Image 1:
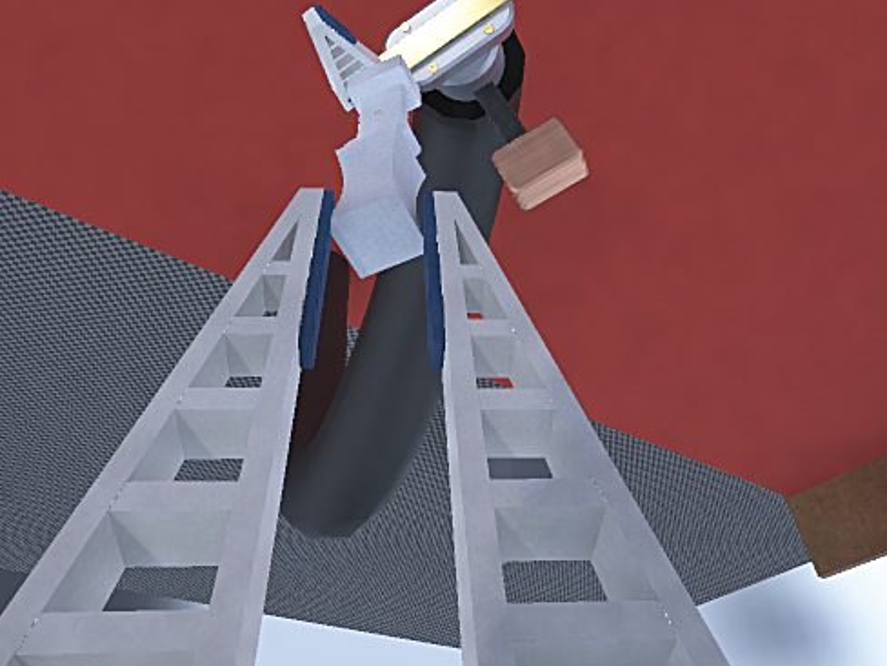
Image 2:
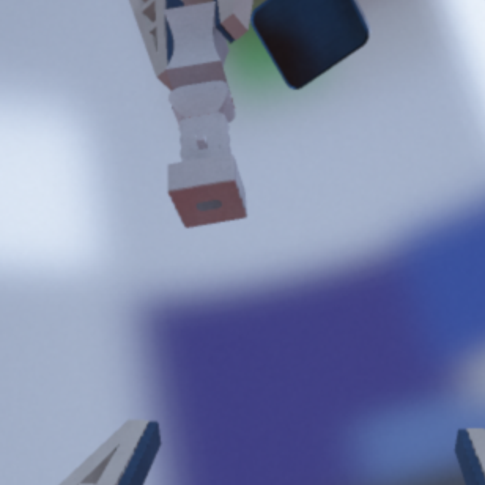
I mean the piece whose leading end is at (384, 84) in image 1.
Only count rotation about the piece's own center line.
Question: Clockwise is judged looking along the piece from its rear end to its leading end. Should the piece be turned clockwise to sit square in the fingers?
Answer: Yes
